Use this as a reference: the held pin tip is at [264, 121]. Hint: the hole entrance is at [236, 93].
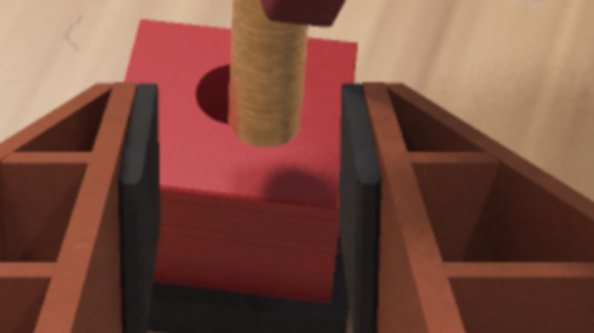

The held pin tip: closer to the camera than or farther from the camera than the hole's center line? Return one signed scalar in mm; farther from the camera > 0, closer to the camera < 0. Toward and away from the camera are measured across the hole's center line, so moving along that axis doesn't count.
-13.0
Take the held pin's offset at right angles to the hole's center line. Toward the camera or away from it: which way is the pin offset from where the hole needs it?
Toward
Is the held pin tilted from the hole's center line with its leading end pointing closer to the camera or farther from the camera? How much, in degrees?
3.0° closer
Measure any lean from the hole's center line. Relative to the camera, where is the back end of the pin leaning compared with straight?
Away from the camera
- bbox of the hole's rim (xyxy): [195, 63, 277, 125]
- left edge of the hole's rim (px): [195, 92]
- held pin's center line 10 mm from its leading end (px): [268, 59]
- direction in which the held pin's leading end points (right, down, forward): [-0.03, 0.75, 0.66]
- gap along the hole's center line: 10.0 mm
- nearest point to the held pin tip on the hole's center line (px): [237, 39]
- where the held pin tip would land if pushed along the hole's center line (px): [262, 174]
